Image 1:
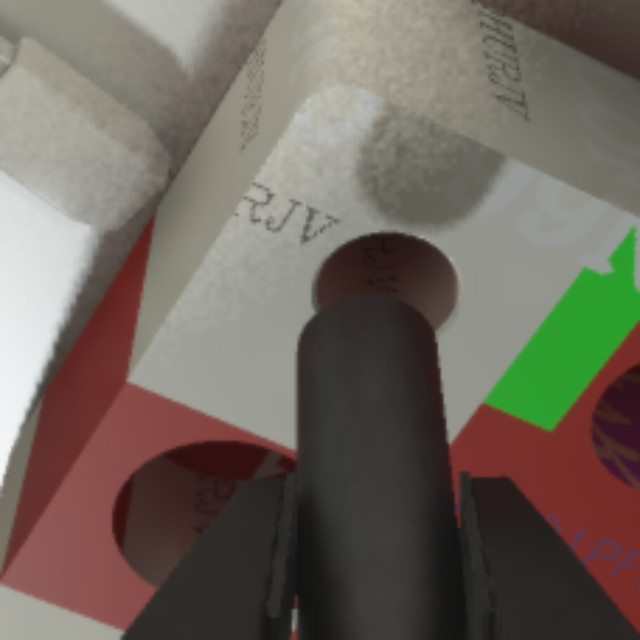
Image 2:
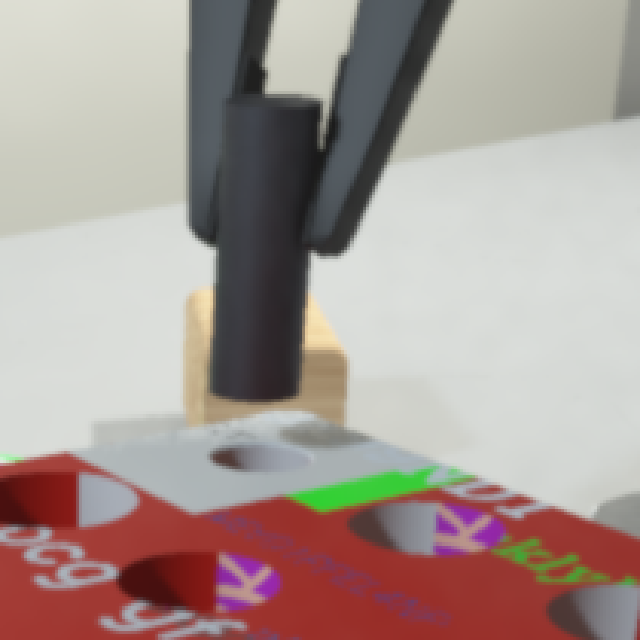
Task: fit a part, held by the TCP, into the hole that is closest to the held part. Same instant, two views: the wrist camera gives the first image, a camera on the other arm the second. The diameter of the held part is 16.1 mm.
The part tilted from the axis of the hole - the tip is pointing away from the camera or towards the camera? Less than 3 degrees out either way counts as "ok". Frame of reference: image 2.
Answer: ok

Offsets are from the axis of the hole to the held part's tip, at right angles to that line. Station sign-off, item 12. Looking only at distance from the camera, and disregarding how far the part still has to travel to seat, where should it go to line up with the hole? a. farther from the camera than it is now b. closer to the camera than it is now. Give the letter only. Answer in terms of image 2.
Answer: b

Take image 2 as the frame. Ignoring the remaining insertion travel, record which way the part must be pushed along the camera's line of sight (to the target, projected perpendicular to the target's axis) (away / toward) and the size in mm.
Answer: Toward, 2 mm
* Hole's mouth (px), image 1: x=387, y=293
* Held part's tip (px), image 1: x=367, y=350
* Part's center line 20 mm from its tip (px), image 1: x=374, y=484
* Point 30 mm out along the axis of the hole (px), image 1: x=394, y=481
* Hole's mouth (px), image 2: x=261, y=456
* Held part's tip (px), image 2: x=253, y=390
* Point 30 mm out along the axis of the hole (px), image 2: x=269, y=287
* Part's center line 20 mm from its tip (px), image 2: x=261, y=276
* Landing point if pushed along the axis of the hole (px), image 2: x=250, y=453
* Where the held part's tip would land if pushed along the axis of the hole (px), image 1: x=366, y=285
